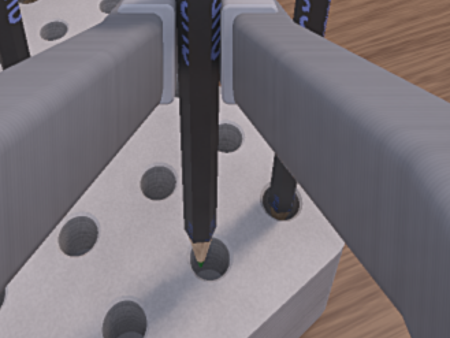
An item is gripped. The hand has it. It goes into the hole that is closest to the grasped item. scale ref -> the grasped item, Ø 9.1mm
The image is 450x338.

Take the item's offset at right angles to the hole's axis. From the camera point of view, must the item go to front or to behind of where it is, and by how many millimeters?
To behind, 3.2 mm
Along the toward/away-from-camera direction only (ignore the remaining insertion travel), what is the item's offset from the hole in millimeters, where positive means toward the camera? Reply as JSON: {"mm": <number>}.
{"mm": 3.2}
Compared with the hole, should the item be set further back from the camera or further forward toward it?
Further back
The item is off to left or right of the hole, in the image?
Left
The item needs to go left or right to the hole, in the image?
Right
